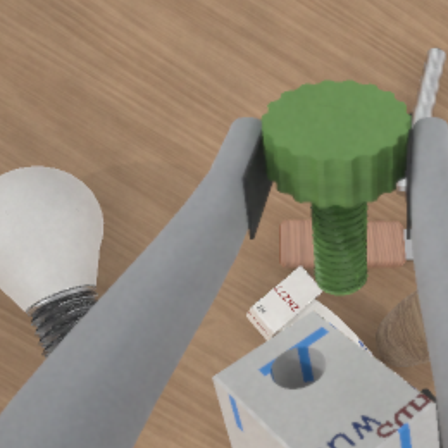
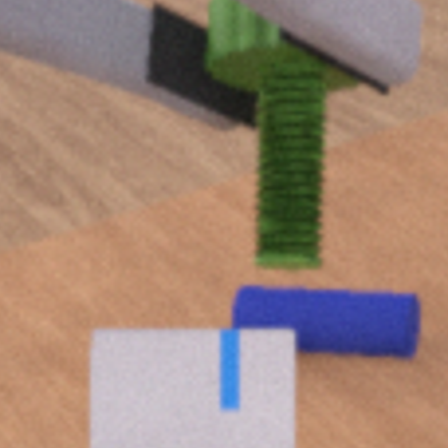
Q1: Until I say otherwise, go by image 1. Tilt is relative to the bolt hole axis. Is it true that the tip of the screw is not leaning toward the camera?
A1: Yes
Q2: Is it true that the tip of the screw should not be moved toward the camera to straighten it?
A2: No
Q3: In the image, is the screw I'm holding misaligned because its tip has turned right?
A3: No
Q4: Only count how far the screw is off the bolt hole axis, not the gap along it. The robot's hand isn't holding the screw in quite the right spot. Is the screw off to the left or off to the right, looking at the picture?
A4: It's off to the right.
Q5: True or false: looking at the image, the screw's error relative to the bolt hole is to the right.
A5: True
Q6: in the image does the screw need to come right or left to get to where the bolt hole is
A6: left
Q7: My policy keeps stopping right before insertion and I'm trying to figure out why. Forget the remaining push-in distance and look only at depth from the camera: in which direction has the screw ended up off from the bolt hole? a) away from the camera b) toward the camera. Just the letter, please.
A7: a
